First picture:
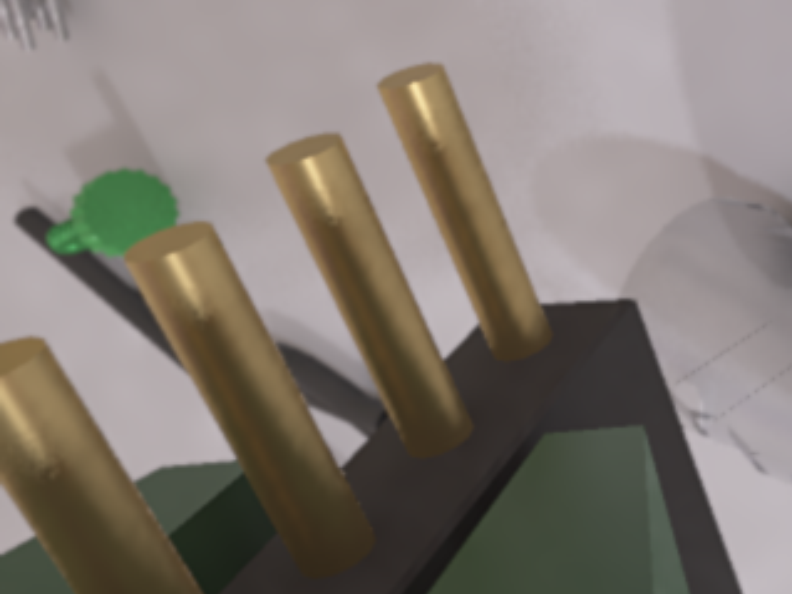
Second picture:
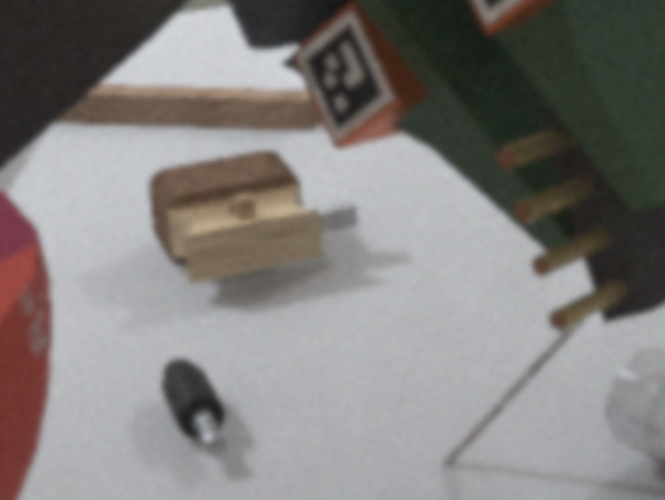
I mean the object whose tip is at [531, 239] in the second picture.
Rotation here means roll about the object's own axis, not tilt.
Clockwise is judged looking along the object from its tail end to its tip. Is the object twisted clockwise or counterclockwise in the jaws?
Counterclockwise
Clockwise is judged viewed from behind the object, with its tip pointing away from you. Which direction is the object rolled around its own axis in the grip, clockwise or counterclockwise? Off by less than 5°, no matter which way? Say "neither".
Counterclockwise
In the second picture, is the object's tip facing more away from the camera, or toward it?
Toward
